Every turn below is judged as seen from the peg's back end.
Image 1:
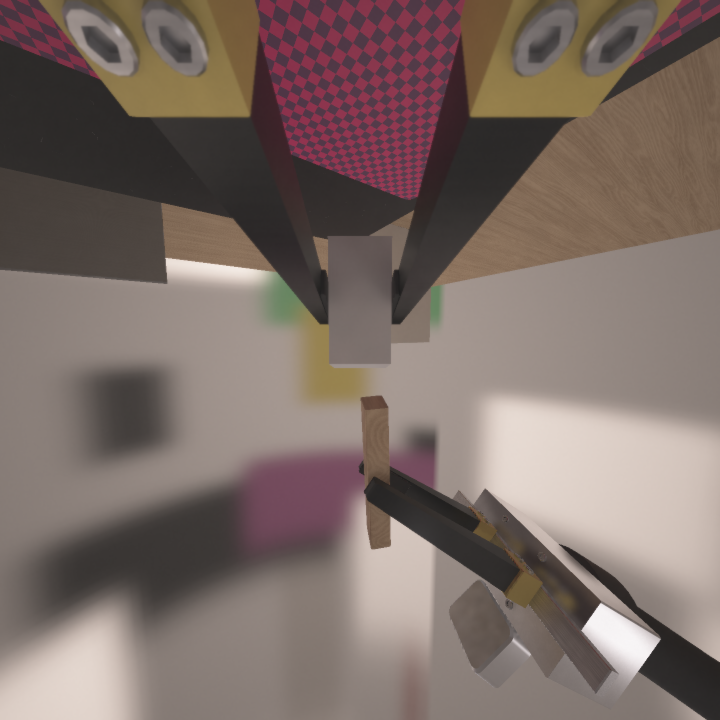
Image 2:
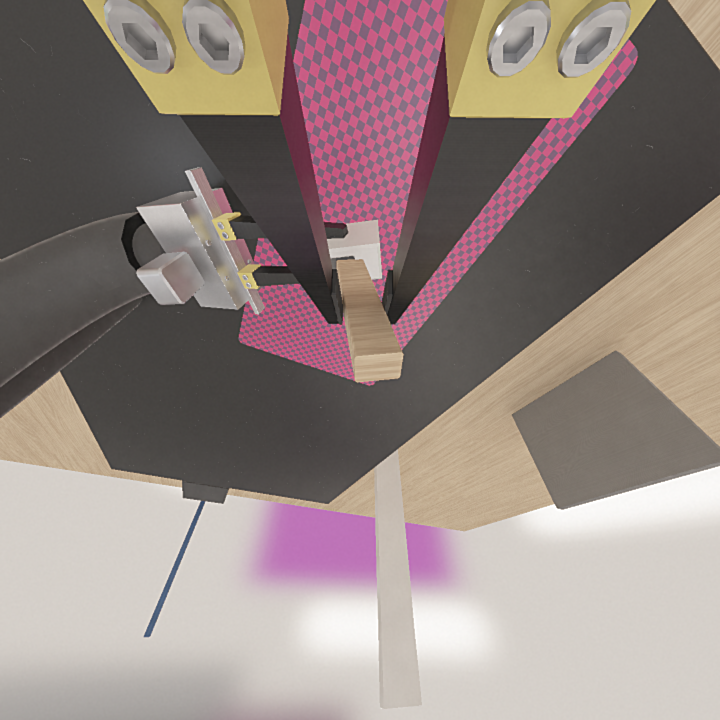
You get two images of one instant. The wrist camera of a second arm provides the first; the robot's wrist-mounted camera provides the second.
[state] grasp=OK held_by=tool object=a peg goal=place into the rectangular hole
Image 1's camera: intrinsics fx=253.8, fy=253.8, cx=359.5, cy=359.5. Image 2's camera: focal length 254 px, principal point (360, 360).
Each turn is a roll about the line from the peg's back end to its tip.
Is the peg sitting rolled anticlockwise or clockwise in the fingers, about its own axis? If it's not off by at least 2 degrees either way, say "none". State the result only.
none
